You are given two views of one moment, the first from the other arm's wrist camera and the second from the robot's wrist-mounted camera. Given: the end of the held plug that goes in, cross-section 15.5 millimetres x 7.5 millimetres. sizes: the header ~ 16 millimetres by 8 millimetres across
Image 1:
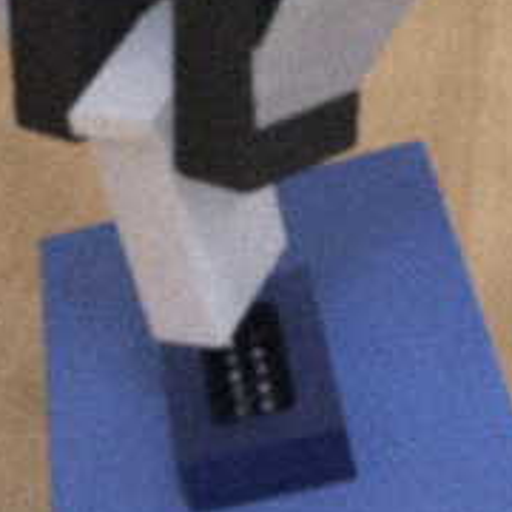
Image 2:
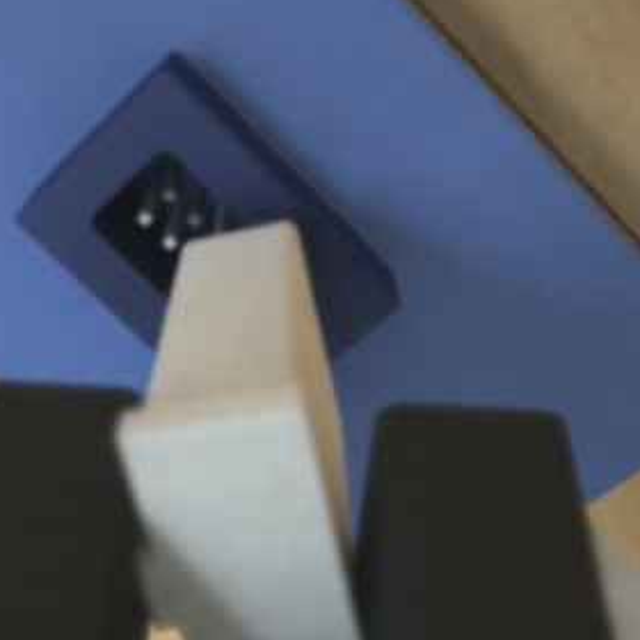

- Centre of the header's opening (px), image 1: [244, 361]
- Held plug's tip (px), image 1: [221, 290]
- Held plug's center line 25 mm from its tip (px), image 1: [157, 66]
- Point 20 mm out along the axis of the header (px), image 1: [195, 191]
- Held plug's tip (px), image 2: [263, 336]
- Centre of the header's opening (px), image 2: [205, 263]
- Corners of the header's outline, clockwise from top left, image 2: [85, 222], [164, 145], [325, 304], [242, 371]
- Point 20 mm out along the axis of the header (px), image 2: [179, 399]
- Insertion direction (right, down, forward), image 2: [0.15, -0.39, 0.91]
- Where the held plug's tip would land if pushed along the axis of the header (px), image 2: [264, 309]
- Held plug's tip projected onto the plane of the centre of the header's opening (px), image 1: [231, 327]

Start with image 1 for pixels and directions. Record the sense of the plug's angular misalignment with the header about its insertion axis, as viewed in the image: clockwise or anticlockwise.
clockwise

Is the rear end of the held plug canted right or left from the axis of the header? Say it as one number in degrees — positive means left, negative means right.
0.0

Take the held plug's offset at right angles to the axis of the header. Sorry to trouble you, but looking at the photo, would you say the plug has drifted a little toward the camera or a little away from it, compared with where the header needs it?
away

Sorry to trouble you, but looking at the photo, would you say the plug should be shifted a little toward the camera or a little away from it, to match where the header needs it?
toward

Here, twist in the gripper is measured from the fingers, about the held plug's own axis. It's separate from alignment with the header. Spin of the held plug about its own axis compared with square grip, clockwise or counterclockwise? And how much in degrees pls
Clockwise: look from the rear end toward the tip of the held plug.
Counterclockwise, 14.9°
